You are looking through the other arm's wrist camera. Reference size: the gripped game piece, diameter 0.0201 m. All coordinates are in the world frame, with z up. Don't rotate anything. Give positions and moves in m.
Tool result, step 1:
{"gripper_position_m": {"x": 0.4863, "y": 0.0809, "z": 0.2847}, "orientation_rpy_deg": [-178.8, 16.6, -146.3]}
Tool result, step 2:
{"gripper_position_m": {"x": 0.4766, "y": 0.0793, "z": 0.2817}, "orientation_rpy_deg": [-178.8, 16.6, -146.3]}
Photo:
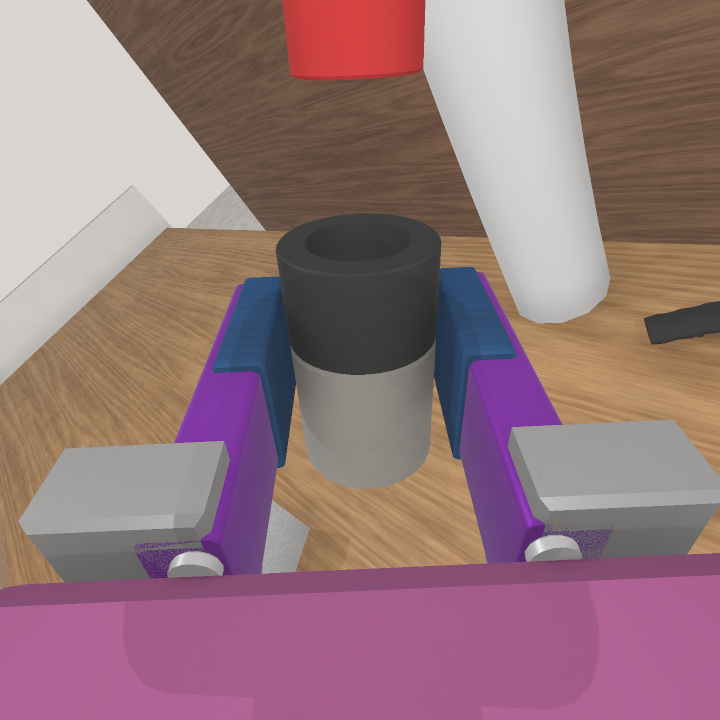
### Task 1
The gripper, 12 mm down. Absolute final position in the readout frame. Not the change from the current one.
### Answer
{"x": 0.4766, "y": 0.0793, "z": 0.2697}
